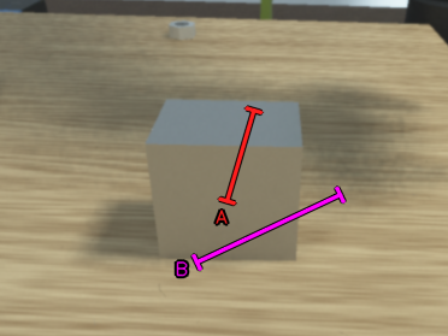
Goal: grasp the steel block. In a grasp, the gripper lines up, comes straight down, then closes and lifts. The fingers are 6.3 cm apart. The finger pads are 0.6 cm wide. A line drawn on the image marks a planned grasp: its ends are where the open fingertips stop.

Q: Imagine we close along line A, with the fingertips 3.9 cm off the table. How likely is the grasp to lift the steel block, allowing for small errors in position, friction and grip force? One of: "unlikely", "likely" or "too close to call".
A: likely
